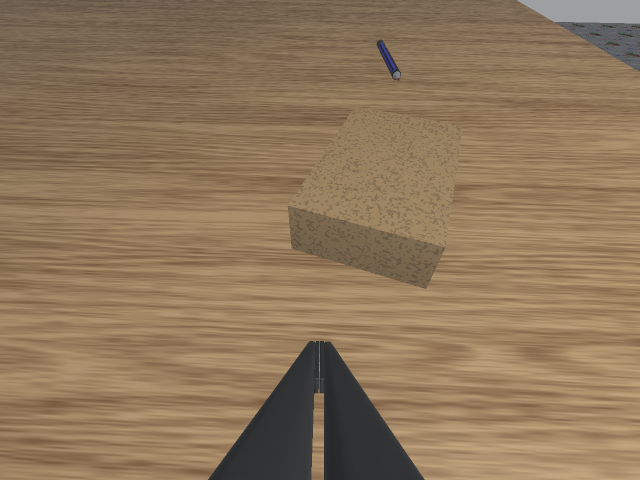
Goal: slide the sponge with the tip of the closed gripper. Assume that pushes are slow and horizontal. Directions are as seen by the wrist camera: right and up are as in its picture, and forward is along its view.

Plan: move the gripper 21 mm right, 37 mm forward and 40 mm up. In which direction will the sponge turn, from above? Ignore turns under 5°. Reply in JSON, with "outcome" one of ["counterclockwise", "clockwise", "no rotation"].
{"outcome": "no rotation"}
